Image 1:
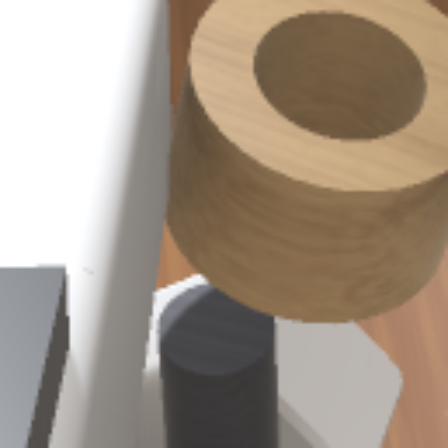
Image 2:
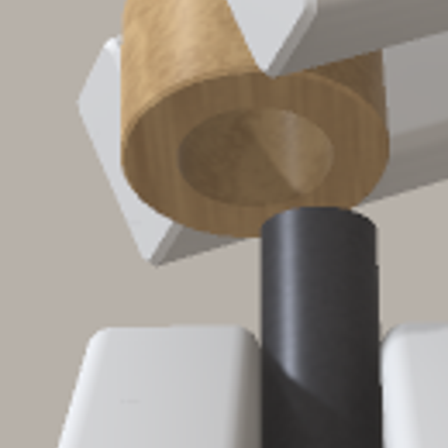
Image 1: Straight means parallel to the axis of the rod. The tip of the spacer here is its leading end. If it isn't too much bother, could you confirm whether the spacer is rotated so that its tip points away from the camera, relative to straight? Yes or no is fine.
Yes
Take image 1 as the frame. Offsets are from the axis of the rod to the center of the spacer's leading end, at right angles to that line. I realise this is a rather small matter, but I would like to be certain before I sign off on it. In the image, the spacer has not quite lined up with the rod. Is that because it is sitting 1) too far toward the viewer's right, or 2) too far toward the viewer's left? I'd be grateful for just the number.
1
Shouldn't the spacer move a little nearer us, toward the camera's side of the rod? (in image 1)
Yes
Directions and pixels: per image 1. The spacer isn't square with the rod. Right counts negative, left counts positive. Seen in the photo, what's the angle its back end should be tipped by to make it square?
11°
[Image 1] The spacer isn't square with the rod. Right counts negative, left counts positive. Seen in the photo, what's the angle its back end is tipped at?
-11°
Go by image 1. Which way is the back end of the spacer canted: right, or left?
It's canted right.
